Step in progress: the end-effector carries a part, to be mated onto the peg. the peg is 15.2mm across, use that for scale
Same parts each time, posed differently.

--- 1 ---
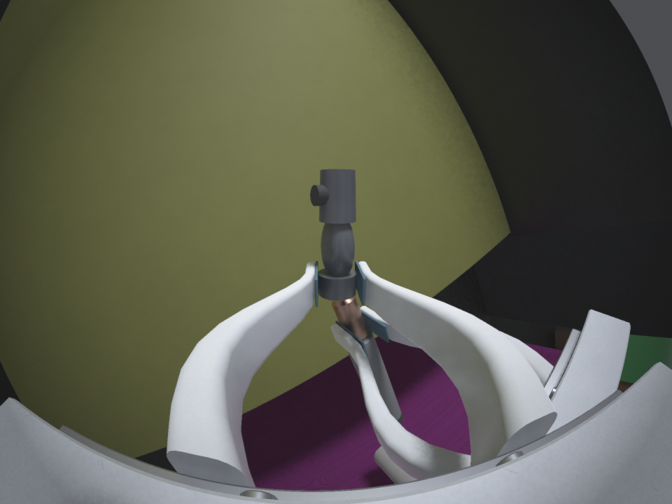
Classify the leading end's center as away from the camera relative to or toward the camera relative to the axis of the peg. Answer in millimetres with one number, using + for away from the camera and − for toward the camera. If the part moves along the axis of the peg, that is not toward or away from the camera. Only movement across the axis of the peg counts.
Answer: -15
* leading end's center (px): (337, 293)
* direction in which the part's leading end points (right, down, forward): [0.00, 0.97, 0.25]

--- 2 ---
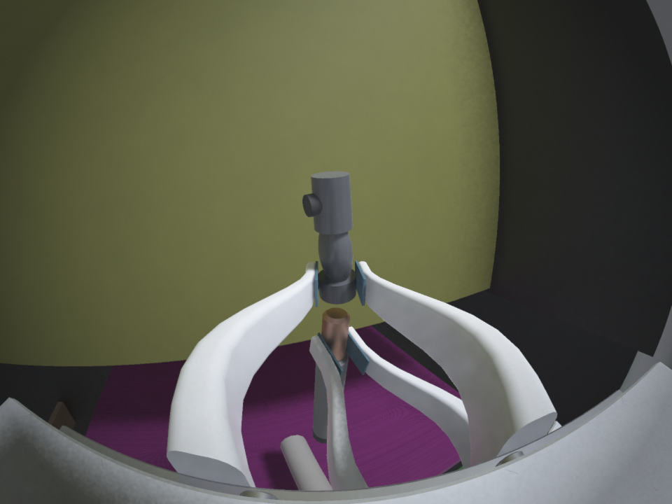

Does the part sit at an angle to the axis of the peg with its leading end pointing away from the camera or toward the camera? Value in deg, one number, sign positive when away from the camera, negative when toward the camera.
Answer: 6.7

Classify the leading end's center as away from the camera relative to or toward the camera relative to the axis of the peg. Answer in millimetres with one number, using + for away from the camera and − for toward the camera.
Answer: 6
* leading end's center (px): (337, 293)
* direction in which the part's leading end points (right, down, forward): [0.06, 0.89, 0.45]

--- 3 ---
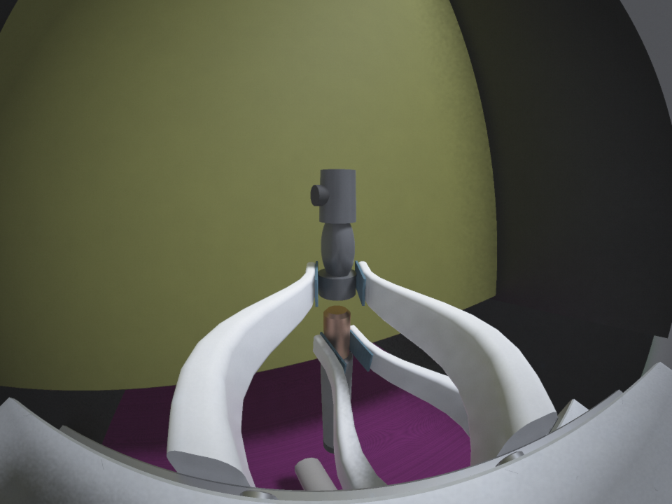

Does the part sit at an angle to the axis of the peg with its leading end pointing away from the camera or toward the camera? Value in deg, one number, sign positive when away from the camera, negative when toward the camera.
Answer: 0.0

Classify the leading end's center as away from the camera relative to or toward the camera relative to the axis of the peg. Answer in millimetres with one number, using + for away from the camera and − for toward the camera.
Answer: 0
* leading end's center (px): (337, 293)
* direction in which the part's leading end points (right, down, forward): [-0.01, 0.97, 0.25]

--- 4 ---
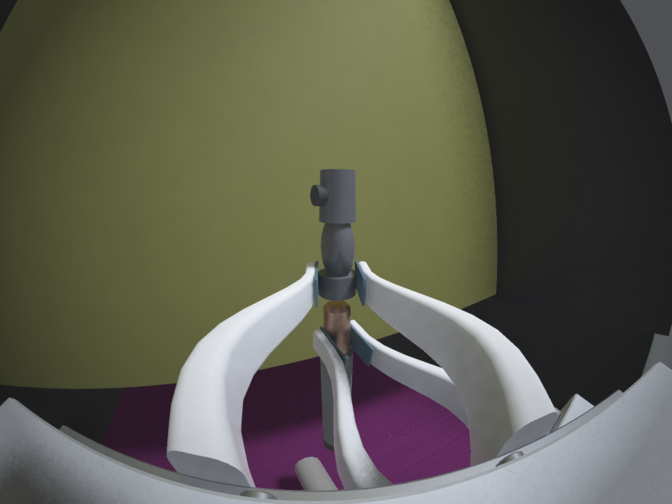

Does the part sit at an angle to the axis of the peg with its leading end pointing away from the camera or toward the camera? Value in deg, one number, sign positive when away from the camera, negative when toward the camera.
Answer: 0.0

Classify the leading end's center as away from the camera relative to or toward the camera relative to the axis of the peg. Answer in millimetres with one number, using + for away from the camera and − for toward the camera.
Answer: 0
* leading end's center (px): (337, 293)
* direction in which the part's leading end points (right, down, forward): [0.00, 0.97, 0.25]

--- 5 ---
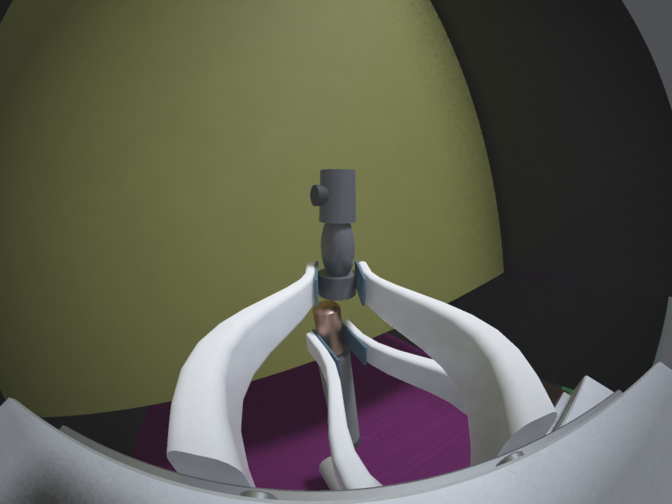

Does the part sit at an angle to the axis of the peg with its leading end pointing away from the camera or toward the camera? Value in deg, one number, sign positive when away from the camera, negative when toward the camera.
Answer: -0.4

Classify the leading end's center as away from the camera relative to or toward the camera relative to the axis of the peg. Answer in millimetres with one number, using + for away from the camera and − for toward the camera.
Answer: 2
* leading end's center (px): (337, 293)
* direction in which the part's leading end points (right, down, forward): [0.00, 0.97, 0.25]

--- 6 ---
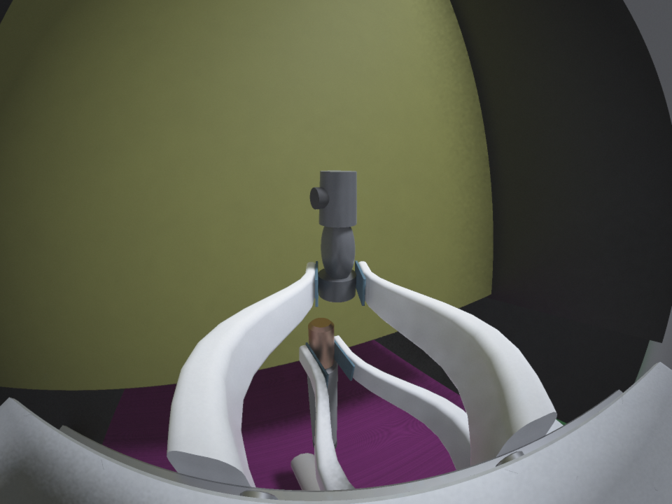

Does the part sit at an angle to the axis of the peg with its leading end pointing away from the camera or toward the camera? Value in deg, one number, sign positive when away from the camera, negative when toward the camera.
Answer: 3.5

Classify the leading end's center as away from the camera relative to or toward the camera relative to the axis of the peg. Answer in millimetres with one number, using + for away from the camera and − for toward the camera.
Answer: -2
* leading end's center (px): (337, 293)
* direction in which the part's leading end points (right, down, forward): [-0.01, 0.94, 0.33]
